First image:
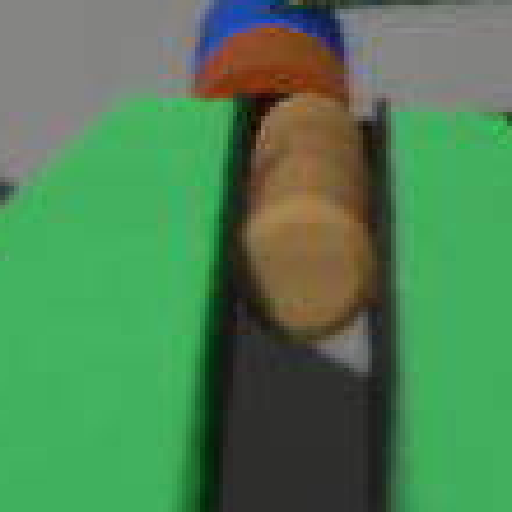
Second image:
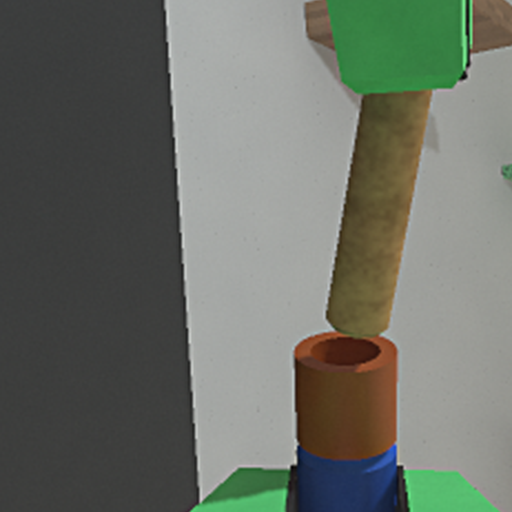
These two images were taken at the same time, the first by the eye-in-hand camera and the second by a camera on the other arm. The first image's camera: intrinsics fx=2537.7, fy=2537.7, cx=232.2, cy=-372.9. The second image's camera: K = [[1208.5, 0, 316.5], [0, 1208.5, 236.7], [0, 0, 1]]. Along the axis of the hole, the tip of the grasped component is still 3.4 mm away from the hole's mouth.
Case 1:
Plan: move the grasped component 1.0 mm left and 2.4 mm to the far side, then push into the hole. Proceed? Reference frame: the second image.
Not yet. Tilt the grasped component's tail end 9.7 degrees left, pivoting on its tip. Then make that move, and guide it straight in.
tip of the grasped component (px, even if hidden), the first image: [309, 145]
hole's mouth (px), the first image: [270, 148]
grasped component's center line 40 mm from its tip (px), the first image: [304, 272]
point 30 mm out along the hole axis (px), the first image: [267, 338]
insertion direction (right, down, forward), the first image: [0.02, -0.10, 0.99]
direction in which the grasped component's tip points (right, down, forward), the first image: [0.04, 0.07, 1.00]
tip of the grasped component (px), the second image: [355, 328]
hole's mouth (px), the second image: [345, 350]
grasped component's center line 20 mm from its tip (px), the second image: [391, 125]
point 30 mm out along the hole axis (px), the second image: [342, 45]
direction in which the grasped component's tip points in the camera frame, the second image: [-0.15, 0.94, 0.32]
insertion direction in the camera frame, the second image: [0.02, 0.95, 0.32]
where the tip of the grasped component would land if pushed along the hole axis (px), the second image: [356, 361]
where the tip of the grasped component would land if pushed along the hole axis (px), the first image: [308, 127]

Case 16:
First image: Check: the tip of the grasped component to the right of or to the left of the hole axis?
right
